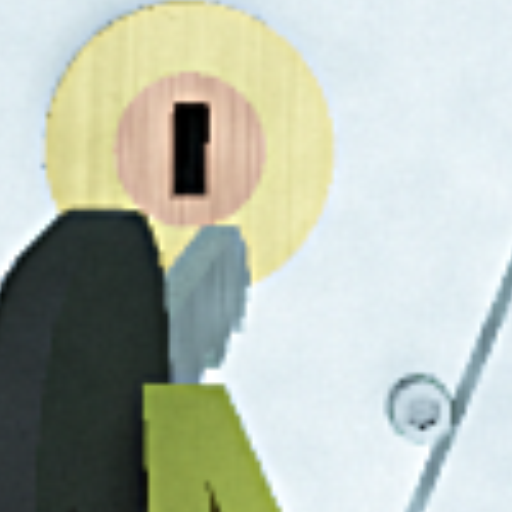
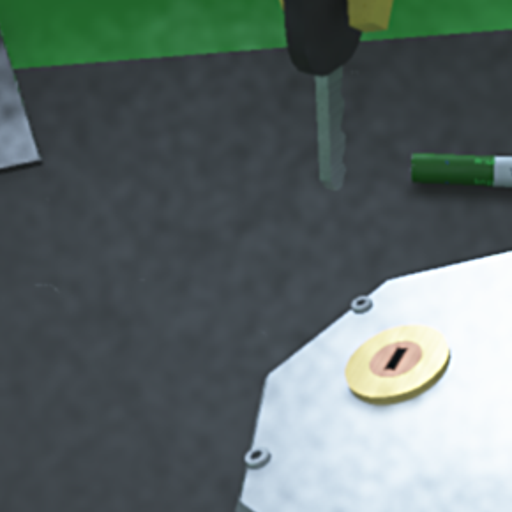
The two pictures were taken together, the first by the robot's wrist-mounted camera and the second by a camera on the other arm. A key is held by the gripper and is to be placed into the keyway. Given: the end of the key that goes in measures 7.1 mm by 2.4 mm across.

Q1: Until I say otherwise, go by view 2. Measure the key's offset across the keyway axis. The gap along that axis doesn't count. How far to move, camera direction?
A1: 2.2 mm toward the camera.
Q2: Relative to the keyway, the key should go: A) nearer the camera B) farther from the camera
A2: A
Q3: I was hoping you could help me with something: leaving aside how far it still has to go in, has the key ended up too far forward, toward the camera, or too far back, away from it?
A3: back
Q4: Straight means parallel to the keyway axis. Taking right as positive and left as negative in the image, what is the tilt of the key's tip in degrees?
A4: -19°
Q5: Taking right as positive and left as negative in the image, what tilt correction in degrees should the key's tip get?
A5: 19°
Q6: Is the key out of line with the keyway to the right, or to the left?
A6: right
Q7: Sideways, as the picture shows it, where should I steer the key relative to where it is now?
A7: Further left
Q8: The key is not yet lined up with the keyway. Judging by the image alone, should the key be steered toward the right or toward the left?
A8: Toward the left
